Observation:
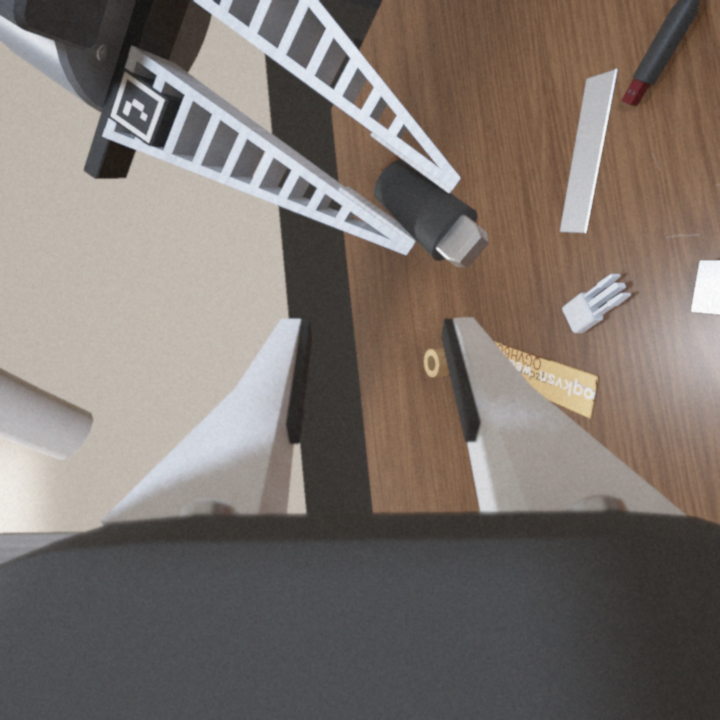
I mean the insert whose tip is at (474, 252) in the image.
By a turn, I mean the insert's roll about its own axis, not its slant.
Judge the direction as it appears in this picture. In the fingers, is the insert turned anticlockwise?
No
